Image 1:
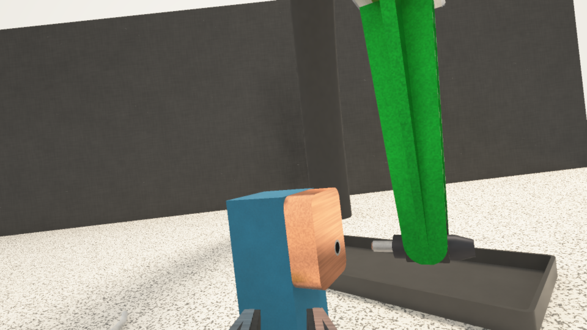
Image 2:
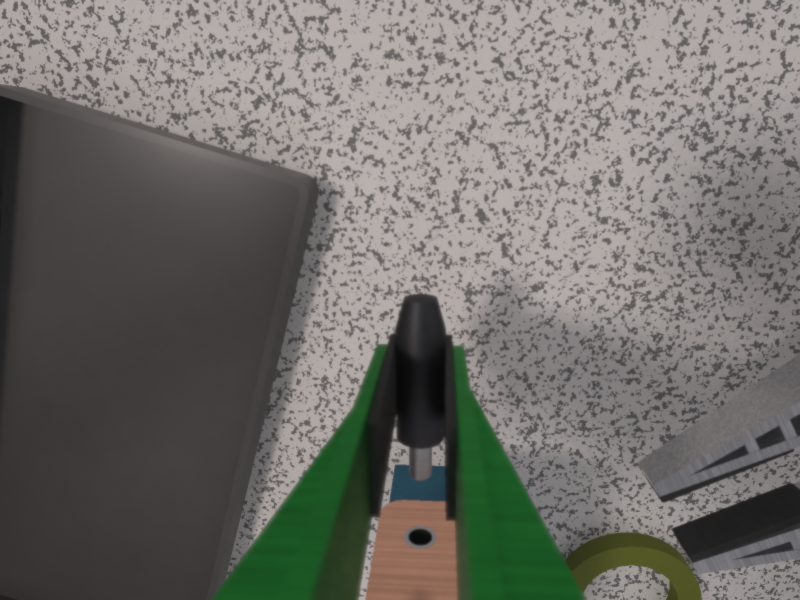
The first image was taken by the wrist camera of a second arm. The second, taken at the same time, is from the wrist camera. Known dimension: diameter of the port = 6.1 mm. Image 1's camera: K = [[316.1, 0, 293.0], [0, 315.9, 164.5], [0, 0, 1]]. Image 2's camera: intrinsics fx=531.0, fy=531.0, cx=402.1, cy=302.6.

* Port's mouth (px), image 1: (337, 247)
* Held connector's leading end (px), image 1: (372, 245)
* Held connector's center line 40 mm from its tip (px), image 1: (462, 247)
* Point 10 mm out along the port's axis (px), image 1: (355, 248)
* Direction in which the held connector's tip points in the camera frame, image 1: [-0.88, 0.10, 0.47]
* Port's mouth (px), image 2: (420, 537)
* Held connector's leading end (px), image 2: (420, 476)
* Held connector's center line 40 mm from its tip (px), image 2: (420, 319)
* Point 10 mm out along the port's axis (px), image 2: (420, 503)
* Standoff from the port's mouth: 18.8 mm
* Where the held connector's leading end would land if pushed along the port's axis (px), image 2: (420, 540)
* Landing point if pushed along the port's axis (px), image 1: (337, 245)

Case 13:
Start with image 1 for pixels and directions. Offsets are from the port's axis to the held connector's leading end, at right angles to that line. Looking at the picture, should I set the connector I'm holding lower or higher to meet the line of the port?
lower

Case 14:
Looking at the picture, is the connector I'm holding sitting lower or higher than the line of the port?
higher

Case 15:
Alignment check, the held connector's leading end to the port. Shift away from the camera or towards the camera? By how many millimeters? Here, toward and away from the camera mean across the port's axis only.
Away, 0.4 mm
